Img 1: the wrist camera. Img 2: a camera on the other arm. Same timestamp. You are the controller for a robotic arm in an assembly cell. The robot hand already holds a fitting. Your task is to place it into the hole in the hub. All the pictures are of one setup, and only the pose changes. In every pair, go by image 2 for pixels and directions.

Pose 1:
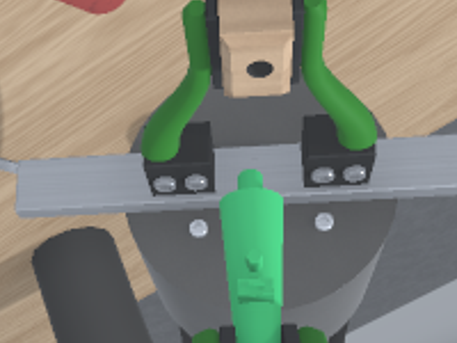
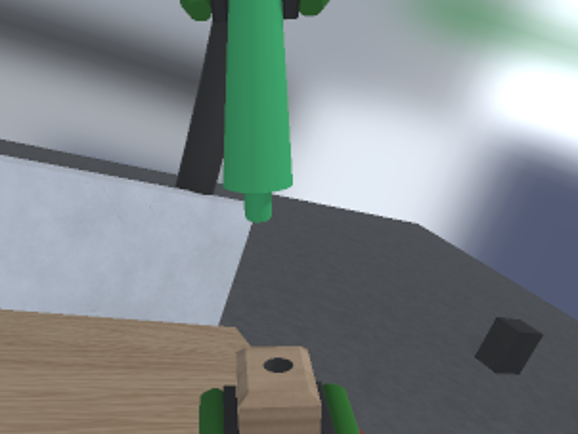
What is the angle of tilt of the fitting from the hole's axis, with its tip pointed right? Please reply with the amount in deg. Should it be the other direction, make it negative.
0

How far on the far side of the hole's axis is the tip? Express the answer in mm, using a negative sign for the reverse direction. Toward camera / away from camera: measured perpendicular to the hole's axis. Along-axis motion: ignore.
4.1
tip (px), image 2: (258, 218)
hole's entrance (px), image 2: (278, 365)
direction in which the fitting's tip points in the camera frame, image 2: [0.04, 0.87, 0.49]
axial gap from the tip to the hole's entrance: 24.6 mm

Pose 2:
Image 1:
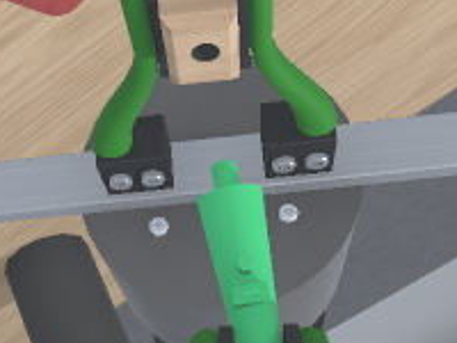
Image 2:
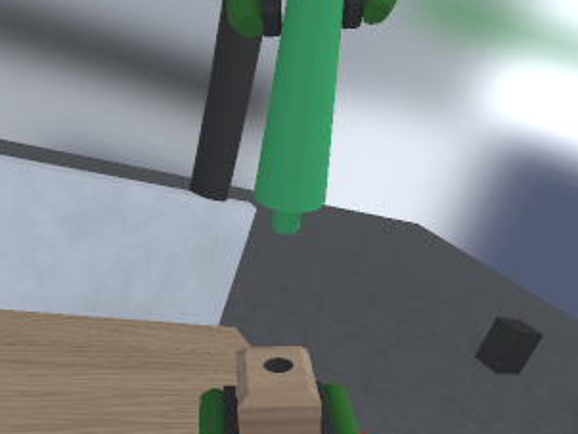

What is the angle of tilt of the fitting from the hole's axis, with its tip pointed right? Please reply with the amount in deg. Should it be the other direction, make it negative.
-6

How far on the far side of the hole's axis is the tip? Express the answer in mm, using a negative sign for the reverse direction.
1.6
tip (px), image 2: (285, 228)
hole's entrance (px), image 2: (278, 365)
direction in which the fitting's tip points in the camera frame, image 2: [-0.06, 0.77, 0.63]
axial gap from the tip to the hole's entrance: 23.7 mm
